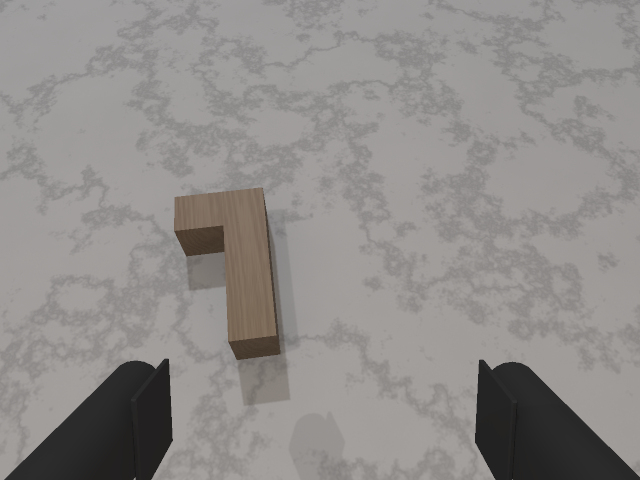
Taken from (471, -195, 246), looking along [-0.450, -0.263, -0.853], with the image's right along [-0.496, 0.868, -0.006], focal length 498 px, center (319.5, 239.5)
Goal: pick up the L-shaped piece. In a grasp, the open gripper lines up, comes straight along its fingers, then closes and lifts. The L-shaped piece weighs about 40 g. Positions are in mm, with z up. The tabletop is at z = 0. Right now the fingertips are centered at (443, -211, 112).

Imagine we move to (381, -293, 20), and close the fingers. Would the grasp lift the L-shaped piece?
Yes.
